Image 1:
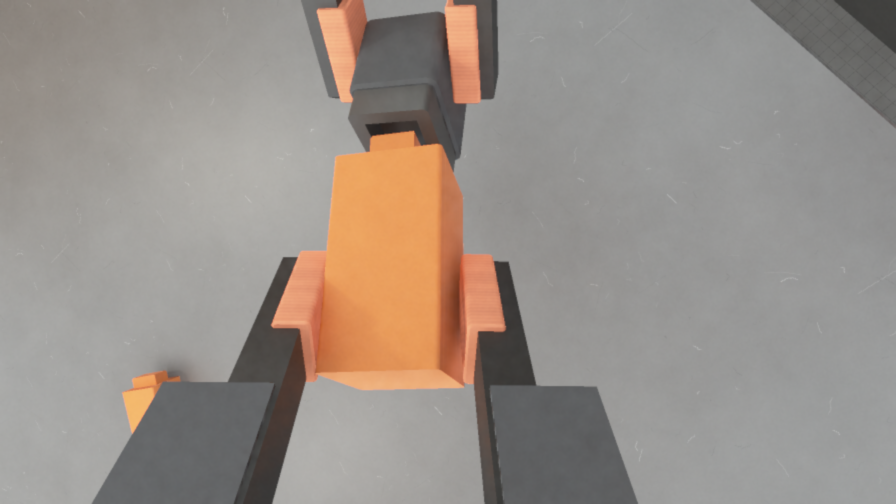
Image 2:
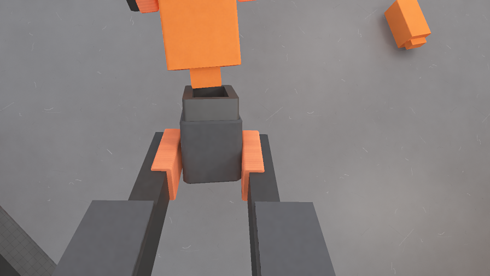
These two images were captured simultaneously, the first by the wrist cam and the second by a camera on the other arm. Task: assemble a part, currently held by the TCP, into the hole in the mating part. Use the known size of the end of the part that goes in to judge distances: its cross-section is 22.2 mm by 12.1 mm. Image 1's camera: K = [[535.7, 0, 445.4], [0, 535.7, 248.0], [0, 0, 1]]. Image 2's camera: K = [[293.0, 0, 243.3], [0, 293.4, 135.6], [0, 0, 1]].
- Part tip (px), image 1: (404, 154)
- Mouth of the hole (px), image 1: (403, 151)
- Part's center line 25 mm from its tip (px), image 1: (401, 235)
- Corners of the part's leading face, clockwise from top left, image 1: (372, 136), (413, 131), (432, 170), (396, 174)
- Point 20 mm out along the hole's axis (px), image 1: (393, 209)
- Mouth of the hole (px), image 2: (209, 91)
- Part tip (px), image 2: (206, 86)
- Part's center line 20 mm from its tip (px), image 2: (201, 38)
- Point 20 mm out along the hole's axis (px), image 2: (208, 44)
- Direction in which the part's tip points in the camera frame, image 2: [0.08, 0.97, 0.22]
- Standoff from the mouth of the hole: 3 mm
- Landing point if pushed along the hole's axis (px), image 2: (207, 92)
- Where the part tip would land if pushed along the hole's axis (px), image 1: (405, 146)

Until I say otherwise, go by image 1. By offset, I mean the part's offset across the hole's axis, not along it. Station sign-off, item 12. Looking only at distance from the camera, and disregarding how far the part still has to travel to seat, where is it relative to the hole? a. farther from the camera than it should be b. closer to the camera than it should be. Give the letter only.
b

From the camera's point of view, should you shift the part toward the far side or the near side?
The far side

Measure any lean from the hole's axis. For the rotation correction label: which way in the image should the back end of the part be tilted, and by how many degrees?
Left, 7°

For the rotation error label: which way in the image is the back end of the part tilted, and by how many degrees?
Right, 7°

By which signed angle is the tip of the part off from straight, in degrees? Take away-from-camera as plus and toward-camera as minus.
-5°

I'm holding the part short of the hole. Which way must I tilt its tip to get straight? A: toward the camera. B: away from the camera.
B

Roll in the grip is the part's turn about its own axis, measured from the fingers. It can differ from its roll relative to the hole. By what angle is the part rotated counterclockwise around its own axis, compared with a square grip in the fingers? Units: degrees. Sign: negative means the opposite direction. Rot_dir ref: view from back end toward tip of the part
+15

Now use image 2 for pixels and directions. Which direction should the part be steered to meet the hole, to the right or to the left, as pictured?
It should be steered to the right.
